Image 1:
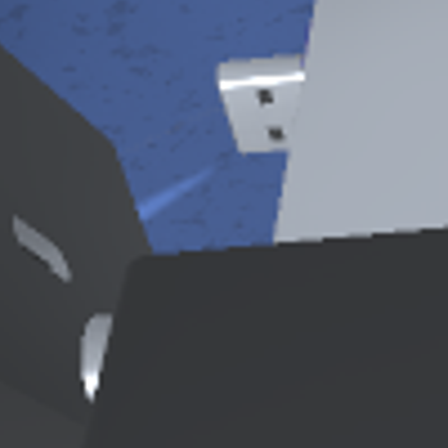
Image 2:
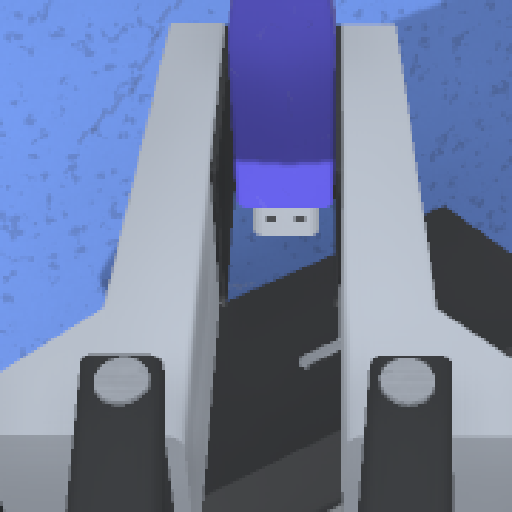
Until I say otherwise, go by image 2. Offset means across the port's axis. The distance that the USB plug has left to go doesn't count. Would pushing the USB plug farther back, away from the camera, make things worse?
Yes
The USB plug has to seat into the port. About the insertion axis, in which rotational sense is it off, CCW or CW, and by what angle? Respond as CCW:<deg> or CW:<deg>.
CW:26
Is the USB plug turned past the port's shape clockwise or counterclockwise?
clockwise
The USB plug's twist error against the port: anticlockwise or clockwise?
The twist error is clockwise.
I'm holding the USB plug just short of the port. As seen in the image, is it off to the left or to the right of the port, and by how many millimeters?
To the left, 1 mm
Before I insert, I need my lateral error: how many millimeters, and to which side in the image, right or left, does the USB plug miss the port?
1 mm, left
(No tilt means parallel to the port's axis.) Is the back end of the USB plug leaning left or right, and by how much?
Right, 10°
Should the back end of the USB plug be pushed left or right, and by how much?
Left, 10°
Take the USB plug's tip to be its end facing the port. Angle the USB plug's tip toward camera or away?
toward
